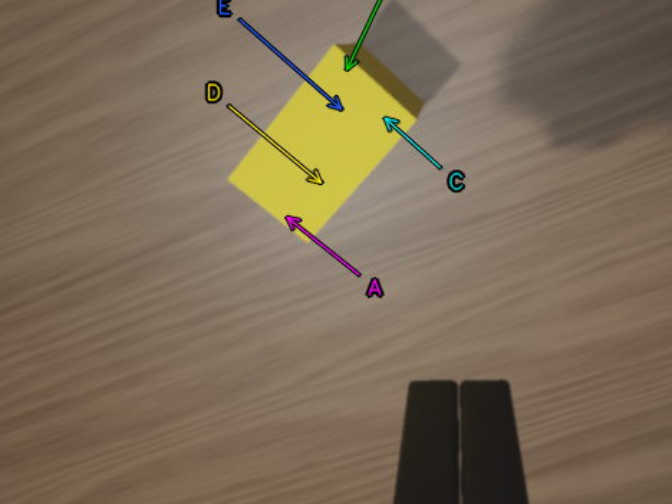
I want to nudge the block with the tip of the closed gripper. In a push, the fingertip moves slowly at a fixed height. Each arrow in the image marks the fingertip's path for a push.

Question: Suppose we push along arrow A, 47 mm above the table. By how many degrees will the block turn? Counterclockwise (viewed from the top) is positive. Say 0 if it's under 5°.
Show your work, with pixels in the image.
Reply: The push goes from (359, 274) to (287, 217).
In the image, it goes mostly left.
The center of mass is at (335, 137). Projected to the push's height, it's at (323, 147).
The push's line passes below the center of mass.
Pushing left, below the center of mass, turns it clockwise.
Answer: -26
